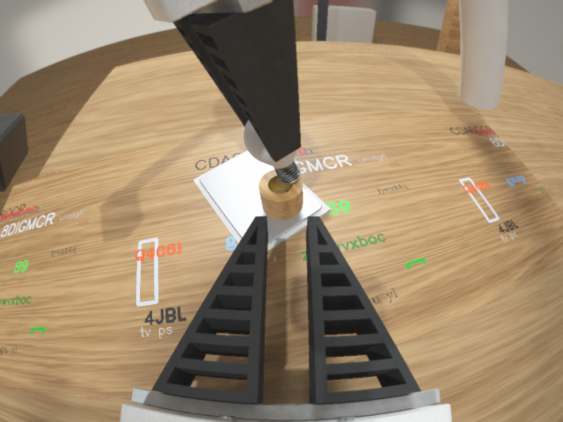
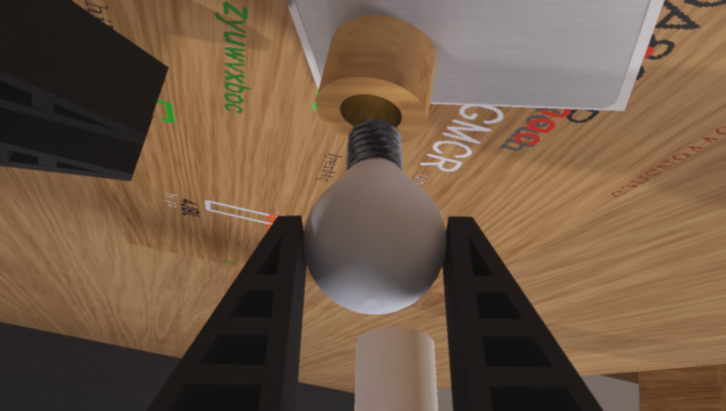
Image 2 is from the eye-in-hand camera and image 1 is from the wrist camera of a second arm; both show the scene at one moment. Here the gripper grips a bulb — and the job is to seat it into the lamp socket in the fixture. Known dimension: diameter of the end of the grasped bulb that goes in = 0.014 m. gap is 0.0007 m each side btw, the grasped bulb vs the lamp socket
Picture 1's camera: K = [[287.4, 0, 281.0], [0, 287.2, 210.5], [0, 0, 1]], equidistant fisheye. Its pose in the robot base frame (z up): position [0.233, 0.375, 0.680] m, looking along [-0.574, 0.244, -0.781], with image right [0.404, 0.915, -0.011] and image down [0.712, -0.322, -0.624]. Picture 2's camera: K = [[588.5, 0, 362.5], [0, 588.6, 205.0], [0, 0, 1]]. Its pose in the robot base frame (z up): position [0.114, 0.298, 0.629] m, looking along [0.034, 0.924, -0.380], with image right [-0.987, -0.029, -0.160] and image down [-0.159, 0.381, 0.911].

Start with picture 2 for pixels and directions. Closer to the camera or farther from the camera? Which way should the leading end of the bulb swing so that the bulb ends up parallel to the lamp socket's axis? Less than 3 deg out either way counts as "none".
Closer
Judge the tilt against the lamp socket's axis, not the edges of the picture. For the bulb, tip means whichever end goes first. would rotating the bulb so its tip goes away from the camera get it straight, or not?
no
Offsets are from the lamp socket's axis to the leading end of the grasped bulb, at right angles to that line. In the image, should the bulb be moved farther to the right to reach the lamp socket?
No
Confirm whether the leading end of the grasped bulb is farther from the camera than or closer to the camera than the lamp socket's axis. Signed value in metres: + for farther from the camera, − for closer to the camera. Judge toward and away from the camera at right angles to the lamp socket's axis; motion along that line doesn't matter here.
0.0073
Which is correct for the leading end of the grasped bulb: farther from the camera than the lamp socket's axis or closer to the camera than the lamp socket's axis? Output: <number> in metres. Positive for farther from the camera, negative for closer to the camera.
0.0073
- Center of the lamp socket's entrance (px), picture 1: (280, 184)
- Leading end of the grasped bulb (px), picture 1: (290, 176)
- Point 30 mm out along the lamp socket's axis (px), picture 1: (276, 147)
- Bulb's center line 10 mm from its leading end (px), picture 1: (285, 164)
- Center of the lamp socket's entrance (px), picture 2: (370, 114)
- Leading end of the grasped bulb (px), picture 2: (374, 137)
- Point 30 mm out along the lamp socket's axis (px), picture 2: (348, 224)
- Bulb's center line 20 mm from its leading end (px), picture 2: (374, 198)
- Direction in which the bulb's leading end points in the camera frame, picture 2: [0.01, -0.78, 0.62]
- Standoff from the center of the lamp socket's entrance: 0.0017 m
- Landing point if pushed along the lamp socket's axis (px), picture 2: (375, 132)
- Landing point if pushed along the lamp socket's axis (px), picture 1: (290, 178)
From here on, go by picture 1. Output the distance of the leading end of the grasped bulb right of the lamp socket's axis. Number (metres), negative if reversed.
0.0063
